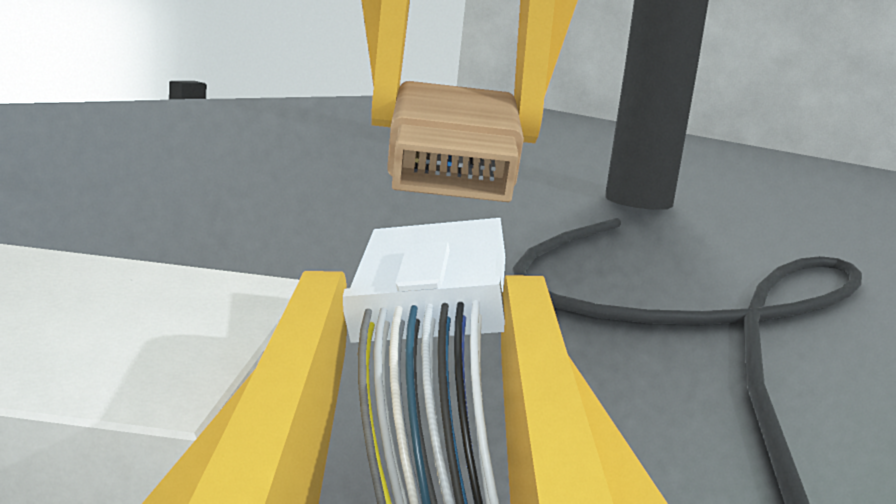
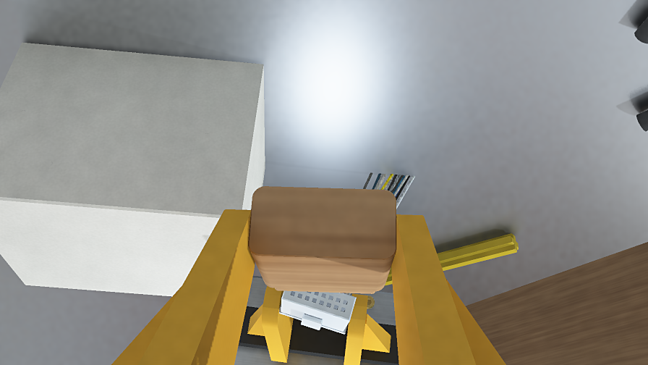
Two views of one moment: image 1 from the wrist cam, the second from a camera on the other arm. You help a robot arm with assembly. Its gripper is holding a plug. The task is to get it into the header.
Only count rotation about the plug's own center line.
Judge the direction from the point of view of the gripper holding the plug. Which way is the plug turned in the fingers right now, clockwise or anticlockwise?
anticlockwise
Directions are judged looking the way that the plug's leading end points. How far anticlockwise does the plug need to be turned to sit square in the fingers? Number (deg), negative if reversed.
-9
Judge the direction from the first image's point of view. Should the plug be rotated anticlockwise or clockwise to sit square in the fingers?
clockwise
